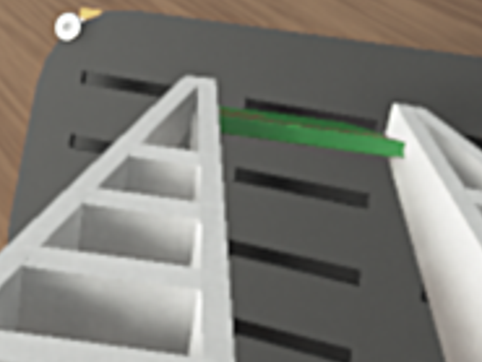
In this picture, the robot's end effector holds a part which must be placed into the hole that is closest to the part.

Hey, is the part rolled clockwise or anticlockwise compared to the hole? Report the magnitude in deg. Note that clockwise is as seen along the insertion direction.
Anticlockwise, 2 degrees
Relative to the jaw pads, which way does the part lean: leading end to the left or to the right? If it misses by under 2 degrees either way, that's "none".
none
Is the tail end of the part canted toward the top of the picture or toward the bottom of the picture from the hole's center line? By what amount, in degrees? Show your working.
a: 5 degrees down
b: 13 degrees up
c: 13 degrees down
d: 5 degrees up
Leading end at (270, 119)
30 mm back along its center line: (306, 135)
If it were straight, that would be at (227, 114)
The difference has a component of 20.9 px toward the bottom of the picture
At about 8.07 px/mm, that's 20.9 / 8.07 = 2.6 mm
Its tail end leans asin(2.6 / 30) = 5° that way, so its leading end points toward the top of the picture
Answer: a
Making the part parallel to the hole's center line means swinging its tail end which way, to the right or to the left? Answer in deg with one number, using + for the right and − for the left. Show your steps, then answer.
Leading end at (270, 119)
30 mm back along its center line: (306, 135)
If it were straight, that would be at (227, 114)
The difference has a component of 75.6 px to the right
At about 7.76 px/mm, that's 75.6 / 7.76 = 9.7 mm
Its tail end leans asin(9.7 / 30) = 19° that way, so its leading end points to the left
Answer: -19
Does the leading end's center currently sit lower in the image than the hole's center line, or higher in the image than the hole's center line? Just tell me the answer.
Lower
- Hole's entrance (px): (308, 115)
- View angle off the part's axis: 9 degrees
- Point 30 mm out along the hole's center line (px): (280, 111)
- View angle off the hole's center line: 8 degrees
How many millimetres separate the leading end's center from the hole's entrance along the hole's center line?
Can't tell exactly from nearly end-on: roughly 8 to 24 mm. A side view would settle it.
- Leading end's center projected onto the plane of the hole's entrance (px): (289, 121)
